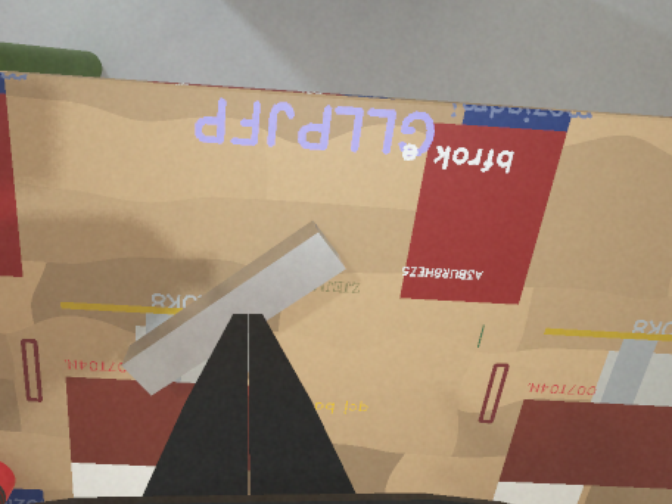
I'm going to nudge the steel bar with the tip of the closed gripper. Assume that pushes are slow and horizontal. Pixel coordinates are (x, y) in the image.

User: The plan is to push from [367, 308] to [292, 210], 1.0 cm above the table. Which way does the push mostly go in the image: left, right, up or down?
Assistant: up

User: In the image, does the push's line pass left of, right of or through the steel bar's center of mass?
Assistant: Right of it

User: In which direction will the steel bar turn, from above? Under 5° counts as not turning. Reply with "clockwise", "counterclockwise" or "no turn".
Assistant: counterclockwise
